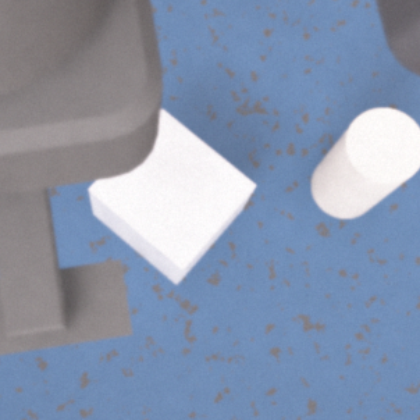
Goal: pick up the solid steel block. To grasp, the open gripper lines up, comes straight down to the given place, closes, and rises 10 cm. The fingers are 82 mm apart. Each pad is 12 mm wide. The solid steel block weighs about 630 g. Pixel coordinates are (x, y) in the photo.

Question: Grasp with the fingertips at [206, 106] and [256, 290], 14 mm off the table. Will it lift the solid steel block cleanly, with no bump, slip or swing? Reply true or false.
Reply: false
